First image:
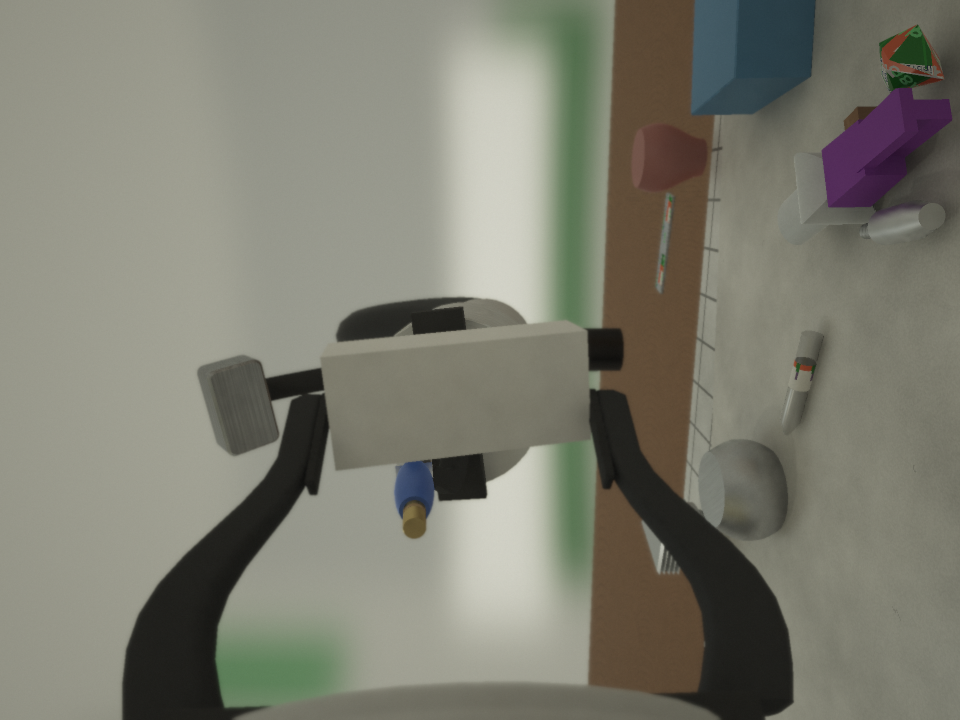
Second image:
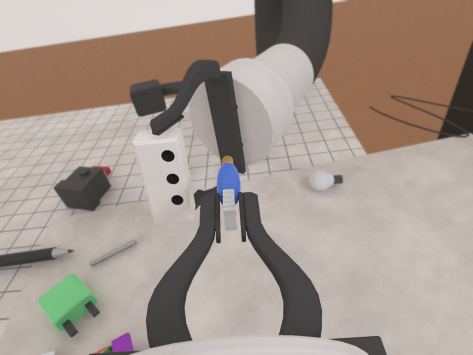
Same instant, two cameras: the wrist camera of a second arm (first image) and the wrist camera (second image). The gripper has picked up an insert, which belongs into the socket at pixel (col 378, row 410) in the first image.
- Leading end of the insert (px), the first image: (414, 528)
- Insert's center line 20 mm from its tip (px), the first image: (414, 497)
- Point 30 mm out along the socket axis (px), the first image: (381, 382)
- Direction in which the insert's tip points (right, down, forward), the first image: [0.11, 0.21, -0.97]
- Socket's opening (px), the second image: (167, 156)
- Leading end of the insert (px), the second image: (227, 160)
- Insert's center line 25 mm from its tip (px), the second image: (228, 183)
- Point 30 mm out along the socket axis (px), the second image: (158, 182)
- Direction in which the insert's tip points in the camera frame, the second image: [-0.05, -0.53, 0.85]
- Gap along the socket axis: 1.0 mm
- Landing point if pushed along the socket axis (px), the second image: (227, 159)
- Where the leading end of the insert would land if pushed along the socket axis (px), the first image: (414, 530)
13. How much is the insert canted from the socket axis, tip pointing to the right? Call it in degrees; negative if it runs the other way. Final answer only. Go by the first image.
-1.8
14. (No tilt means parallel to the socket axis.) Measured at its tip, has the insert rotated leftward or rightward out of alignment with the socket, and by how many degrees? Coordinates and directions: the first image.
Leftward, 1.8°
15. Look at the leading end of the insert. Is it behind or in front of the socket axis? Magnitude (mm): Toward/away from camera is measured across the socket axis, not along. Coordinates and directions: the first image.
Behind, 34.3 mm
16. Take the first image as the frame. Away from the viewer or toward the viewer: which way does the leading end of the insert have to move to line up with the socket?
Toward
